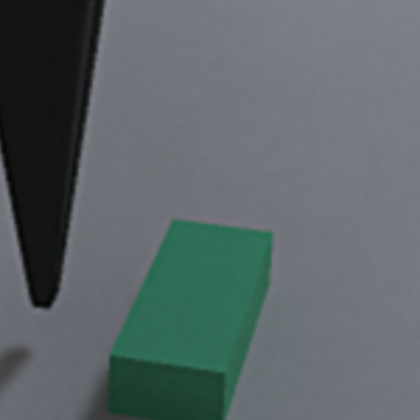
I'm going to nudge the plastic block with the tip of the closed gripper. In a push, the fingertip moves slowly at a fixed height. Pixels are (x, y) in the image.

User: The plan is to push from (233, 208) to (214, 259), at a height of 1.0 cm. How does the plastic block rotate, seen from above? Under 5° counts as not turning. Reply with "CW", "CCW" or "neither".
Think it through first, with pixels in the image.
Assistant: In the image, it goes mostly down.
The center of mass is at (195, 317). Projected to the push's height, it's at (196, 306).
The push's line passes through the center of mass.
Pushing down, through the center of mass, slides it with almost no turn.
Answer: neither
